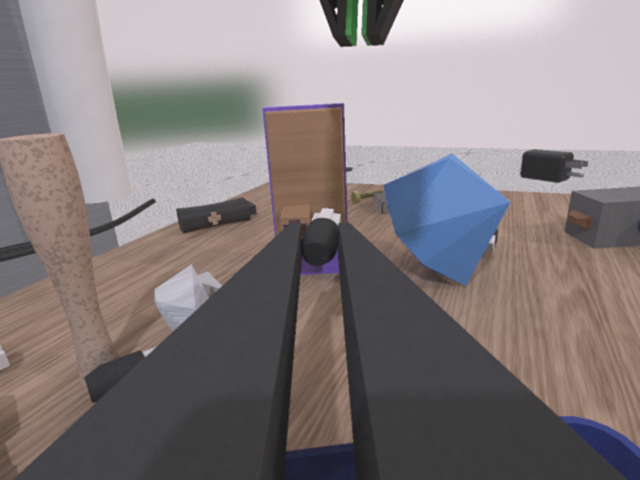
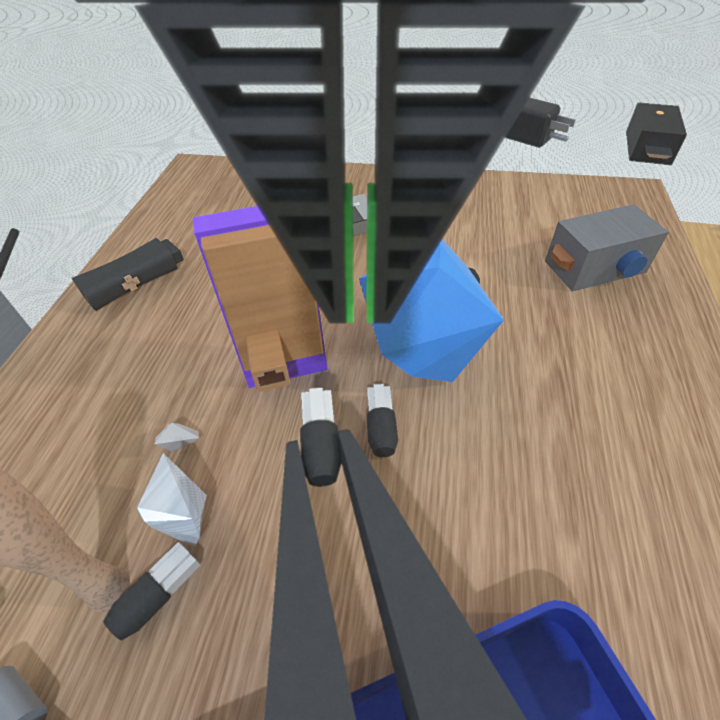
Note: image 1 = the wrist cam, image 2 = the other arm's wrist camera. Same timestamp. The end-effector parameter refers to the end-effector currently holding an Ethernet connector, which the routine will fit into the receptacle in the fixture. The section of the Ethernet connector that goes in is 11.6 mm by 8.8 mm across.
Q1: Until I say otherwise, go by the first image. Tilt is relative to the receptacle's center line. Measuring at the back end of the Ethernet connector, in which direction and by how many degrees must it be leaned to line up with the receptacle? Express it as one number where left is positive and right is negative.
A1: -9°
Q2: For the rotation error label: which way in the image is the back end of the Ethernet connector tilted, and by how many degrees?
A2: Left, 9°
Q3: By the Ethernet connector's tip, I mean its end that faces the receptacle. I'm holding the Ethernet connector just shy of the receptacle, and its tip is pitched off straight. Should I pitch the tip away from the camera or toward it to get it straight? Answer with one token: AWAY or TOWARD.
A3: AWAY
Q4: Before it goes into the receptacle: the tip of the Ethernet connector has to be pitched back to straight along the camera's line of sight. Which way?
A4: Away from the lens
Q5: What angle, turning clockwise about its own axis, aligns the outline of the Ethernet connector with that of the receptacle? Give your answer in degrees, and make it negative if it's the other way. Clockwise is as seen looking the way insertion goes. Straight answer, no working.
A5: -3
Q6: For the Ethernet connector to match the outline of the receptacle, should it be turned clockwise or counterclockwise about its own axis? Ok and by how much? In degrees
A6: counterclockwise, 3°
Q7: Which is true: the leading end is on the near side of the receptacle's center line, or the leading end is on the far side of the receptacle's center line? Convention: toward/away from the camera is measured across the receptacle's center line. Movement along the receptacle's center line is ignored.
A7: near side
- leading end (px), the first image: (327, 219)
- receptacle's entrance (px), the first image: (295, 230)
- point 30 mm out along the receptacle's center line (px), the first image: (292, 252)
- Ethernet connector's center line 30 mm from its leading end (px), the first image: (318, 247)
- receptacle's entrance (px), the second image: (271, 379)
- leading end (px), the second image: (316, 395)
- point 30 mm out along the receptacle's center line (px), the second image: (282, 434)
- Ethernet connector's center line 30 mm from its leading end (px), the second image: (321, 464)
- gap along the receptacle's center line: 0.024 m
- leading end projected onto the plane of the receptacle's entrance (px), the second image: (304, 352)
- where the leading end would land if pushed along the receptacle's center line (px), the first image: (326, 205)
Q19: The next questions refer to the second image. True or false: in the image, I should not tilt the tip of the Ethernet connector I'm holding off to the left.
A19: False
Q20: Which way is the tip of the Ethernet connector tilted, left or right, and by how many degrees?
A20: Right, 9 degrees
